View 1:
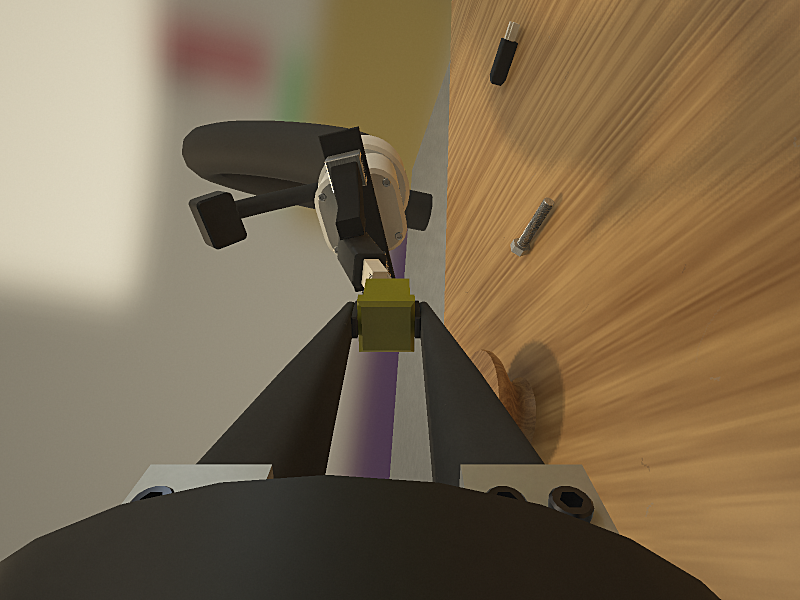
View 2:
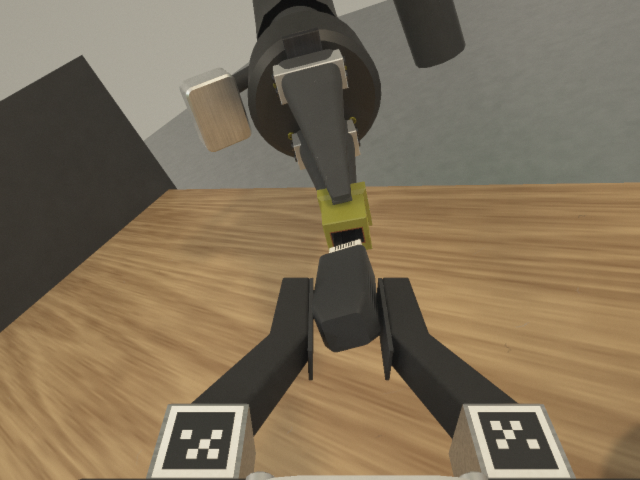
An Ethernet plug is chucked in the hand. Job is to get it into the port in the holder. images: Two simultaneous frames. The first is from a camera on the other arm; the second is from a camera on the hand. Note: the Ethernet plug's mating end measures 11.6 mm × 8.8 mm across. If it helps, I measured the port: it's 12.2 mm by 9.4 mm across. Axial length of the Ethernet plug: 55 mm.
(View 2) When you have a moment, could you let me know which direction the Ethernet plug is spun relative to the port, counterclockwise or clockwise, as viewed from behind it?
Counterclockwise
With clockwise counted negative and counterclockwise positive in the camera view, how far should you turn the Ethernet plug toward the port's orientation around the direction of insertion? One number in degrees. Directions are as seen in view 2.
-8°
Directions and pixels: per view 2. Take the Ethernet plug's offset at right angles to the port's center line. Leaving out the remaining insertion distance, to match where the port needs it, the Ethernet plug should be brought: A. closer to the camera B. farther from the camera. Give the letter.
B
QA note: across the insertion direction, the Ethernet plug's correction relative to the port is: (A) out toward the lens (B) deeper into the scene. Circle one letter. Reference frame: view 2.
B
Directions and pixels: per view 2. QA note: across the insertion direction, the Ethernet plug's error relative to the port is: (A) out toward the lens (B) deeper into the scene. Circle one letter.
A
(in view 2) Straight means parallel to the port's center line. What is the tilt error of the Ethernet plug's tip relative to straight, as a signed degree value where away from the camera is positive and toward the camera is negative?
+18°
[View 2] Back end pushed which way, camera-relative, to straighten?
Away from the camera.
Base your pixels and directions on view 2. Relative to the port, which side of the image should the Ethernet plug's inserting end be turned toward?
Left
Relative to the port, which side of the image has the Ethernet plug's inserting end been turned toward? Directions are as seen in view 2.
Right
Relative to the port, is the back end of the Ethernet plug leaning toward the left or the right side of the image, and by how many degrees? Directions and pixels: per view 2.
Toward the left side, 2 degrees
